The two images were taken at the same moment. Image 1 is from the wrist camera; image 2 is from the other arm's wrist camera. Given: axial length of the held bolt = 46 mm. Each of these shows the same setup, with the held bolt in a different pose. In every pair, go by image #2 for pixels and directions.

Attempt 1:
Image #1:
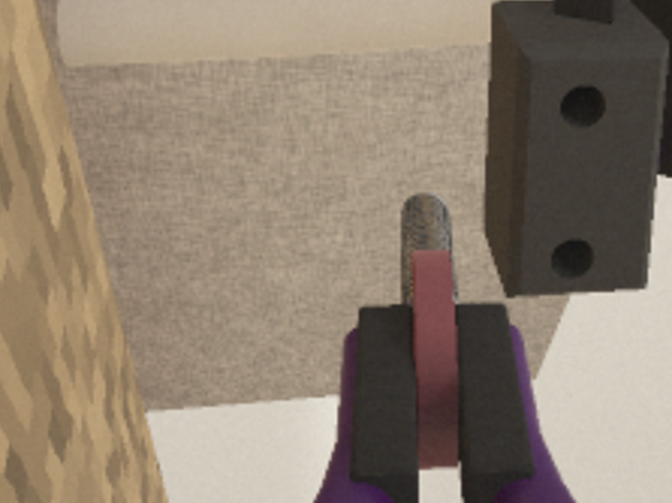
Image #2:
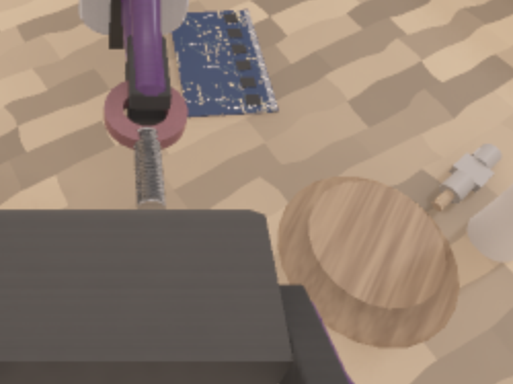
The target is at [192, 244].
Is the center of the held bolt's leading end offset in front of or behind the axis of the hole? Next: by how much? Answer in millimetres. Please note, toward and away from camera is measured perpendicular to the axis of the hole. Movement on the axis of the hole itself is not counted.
32 mm behind
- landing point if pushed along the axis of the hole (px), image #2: [157, 306]
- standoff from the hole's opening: 25 mm

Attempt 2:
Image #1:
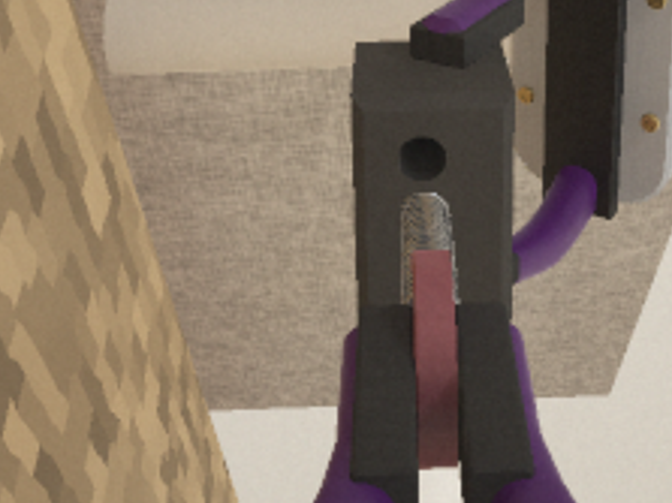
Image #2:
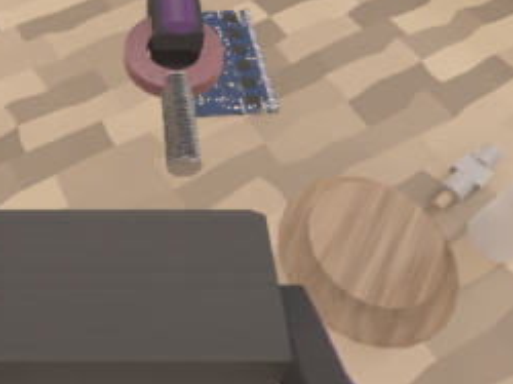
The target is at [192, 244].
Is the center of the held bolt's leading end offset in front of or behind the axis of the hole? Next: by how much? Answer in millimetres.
0 mm
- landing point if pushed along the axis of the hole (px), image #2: [192, 244]
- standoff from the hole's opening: 17 mm

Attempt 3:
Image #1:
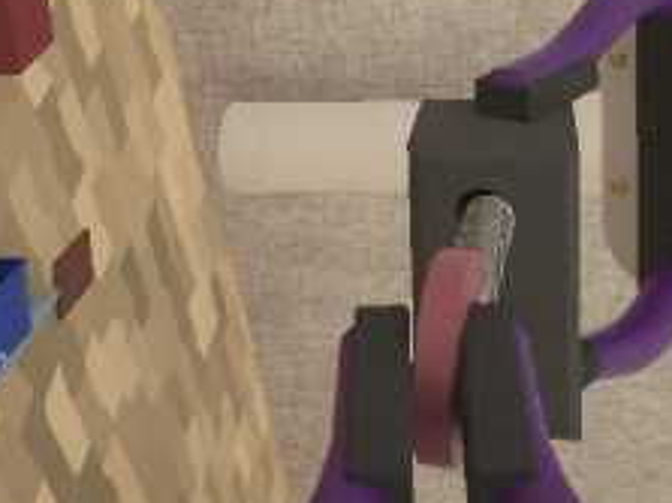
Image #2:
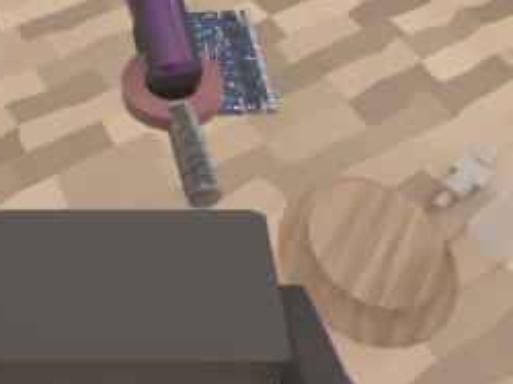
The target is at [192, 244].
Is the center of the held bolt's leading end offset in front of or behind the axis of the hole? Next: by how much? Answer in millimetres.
1 mm in front
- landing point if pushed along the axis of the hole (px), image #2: [210, 239]
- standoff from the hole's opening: 9 mm
